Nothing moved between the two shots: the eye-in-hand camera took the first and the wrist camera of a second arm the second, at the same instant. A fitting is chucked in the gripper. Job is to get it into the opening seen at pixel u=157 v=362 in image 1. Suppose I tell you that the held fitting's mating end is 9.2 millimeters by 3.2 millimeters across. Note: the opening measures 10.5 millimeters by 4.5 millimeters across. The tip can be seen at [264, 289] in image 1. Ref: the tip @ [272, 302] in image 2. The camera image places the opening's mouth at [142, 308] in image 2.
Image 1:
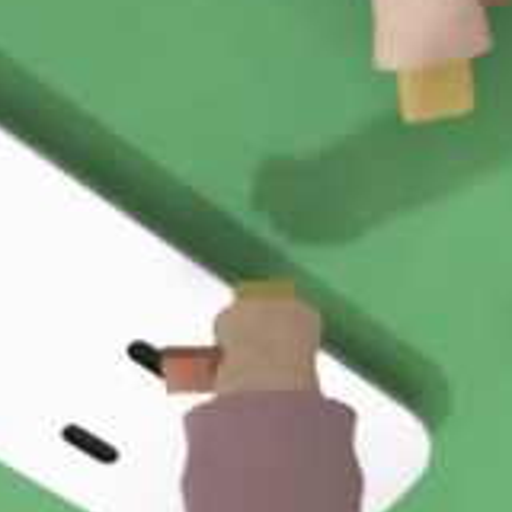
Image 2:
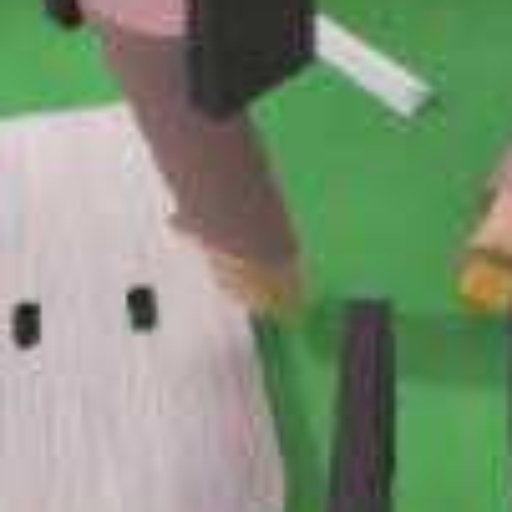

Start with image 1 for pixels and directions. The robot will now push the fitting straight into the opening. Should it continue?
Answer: Not yet. Tilt the fitting's rear end 5° left and 16° towards the camera, pivoting on its tip. Turn it 38° clockwise, as seen from its rear end. Shift the fitting 13.6 mm left and 15.4 mm away from the camera. Then slide it straight in.
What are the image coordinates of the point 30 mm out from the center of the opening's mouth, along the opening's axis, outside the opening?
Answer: [129, 483]
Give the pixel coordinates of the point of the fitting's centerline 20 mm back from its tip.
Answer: [268, 396]
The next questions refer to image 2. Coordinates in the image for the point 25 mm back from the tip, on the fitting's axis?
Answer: [233, 214]
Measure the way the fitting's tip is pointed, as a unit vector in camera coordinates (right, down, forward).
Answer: [0.09, 0.63, 0.77]
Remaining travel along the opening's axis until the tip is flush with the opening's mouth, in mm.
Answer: 1.9 mm
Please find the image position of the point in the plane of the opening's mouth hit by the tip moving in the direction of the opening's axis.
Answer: [272, 311]
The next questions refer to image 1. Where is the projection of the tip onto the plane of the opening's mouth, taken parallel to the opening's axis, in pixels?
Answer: [265, 283]
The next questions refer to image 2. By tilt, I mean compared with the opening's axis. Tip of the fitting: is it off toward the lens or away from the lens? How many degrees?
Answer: Away from the lens, 13°
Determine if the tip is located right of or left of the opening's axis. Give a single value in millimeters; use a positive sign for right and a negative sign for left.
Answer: +20.1
